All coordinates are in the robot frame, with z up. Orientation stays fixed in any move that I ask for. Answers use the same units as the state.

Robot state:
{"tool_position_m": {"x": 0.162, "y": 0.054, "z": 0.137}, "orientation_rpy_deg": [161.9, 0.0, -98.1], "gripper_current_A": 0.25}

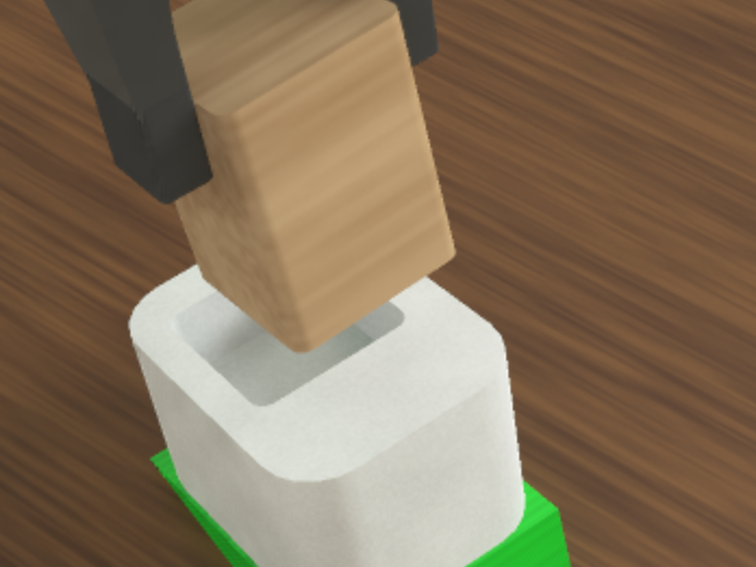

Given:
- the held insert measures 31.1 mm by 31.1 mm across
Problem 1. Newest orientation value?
[161.9, 0.0, -98.1]
